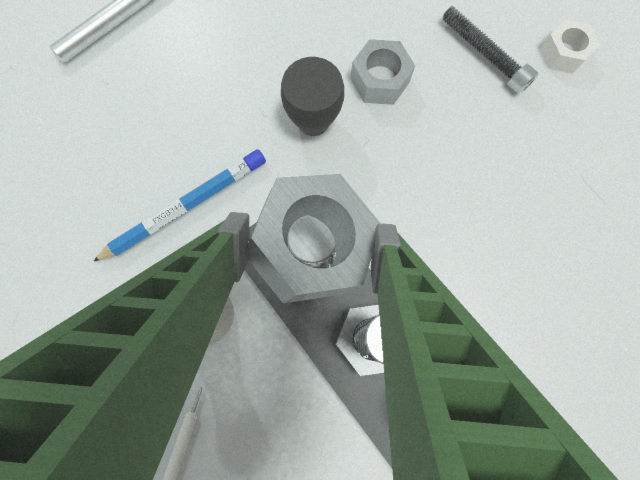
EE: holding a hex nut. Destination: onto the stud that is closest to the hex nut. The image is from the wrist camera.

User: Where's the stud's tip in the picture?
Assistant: x=312, y=238

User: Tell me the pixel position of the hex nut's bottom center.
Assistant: x=303, y=246

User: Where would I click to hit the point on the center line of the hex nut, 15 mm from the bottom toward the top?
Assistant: x=317, y=233

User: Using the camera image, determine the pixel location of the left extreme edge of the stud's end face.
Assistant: x=289, y=238

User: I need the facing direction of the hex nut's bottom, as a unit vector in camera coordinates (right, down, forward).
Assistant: [-0.28, 0.27, 0.92]

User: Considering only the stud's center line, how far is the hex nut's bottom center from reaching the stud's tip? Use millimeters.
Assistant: Unclear when looking along the axis: about 31 to 48 mm. A look from the side would help.

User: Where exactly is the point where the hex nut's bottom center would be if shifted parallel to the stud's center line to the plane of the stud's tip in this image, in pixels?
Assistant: x=307, y=265

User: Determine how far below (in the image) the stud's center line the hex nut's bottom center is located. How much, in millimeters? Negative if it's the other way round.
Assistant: 10.6

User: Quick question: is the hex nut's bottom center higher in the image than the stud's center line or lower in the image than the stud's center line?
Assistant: lower

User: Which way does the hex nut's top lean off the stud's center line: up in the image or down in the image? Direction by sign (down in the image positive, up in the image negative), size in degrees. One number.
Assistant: -3

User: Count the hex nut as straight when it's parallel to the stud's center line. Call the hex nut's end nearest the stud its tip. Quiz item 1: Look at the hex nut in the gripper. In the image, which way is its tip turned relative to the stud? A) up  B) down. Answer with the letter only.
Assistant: B
